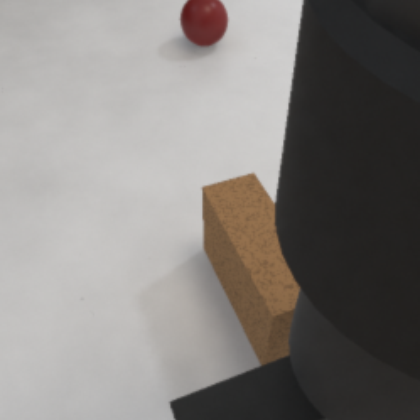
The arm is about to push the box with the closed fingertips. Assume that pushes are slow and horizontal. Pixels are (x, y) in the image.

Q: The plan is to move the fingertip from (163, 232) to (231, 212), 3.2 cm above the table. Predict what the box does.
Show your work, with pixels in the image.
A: In the image, it goes mostly right.
The center of mass is at (258, 267). Projected to the push's height, it's at (259, 257).
The push's line passes above the center of mass.
Pushing right, above the center of mass, turns it clockwise.
Answer: It slides, and turns clockwise by about 30° (seen from above).
